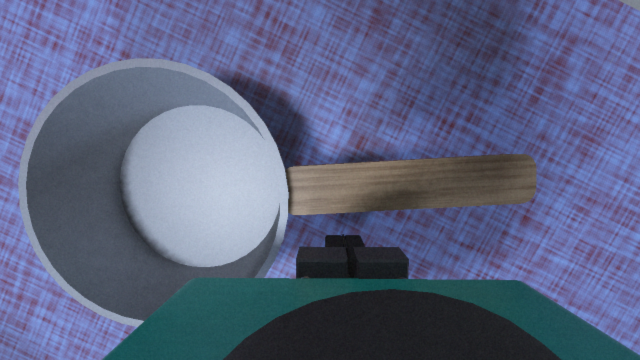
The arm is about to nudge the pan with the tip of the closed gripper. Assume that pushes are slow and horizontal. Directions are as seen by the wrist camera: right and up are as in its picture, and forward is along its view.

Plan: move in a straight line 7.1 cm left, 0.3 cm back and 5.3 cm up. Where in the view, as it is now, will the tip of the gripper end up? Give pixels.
[219, 161]

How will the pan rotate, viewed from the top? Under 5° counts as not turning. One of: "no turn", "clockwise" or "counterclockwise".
counterclockwise

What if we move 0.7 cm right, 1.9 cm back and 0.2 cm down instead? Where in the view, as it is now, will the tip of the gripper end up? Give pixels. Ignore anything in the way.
[359, 267]

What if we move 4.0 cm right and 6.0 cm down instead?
[411, 355]
